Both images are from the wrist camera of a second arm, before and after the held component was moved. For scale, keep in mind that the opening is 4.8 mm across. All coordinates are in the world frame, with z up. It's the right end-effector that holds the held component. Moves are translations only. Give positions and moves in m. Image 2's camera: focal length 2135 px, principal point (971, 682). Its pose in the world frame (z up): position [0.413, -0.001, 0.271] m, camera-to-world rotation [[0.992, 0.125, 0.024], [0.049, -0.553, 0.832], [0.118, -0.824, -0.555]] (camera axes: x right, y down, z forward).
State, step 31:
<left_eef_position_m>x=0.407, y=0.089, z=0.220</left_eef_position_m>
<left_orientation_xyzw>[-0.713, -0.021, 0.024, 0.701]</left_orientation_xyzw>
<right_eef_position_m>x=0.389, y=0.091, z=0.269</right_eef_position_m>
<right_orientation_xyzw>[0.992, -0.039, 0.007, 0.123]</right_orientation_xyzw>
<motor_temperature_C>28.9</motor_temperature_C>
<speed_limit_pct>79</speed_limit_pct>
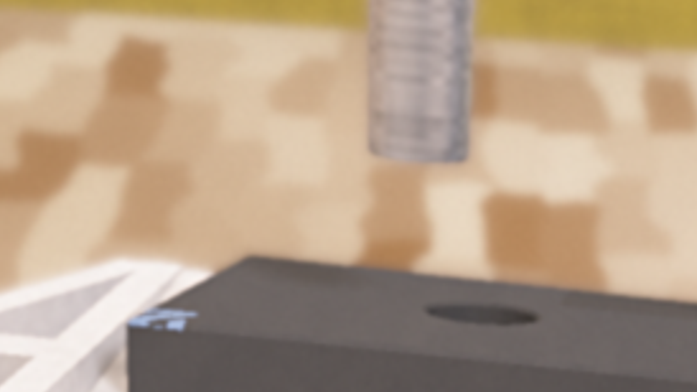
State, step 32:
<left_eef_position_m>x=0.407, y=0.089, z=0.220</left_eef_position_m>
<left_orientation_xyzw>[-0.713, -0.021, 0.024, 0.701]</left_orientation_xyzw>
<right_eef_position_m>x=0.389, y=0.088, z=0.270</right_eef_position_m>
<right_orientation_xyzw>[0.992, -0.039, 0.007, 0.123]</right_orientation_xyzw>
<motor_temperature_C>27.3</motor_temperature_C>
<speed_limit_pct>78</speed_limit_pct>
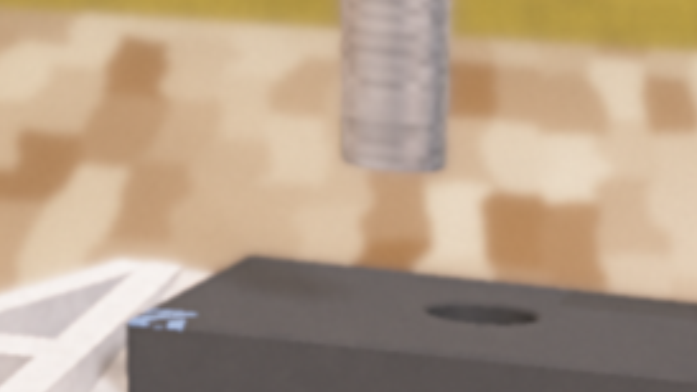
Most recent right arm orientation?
[0.992, -0.039, 0.007, 0.123]

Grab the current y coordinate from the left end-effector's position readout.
0.089
